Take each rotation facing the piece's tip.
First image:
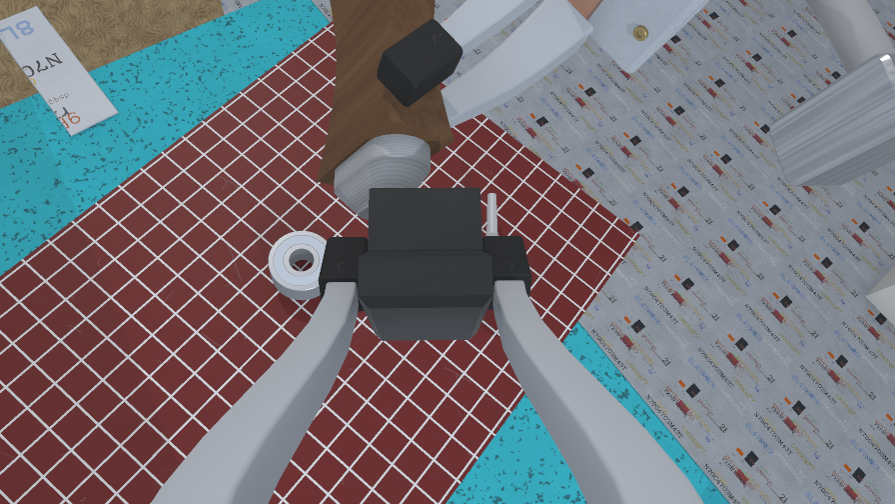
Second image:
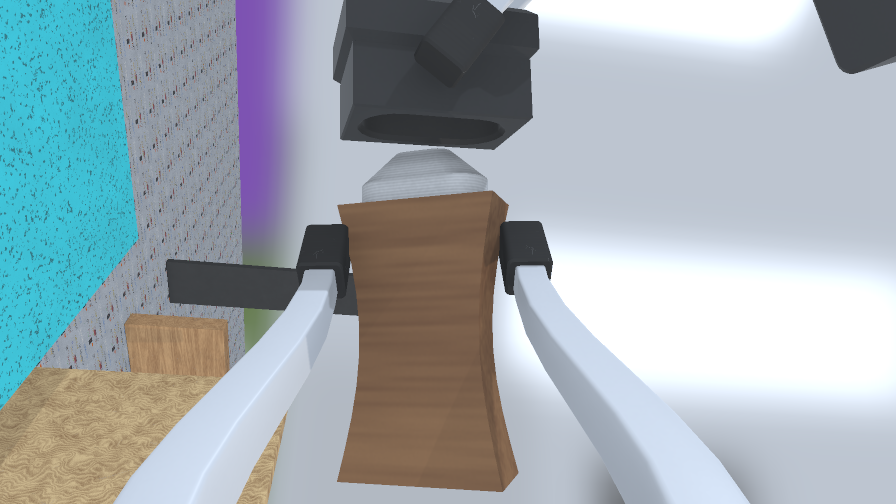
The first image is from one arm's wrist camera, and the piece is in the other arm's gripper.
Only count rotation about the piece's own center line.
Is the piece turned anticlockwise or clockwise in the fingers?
clockwise
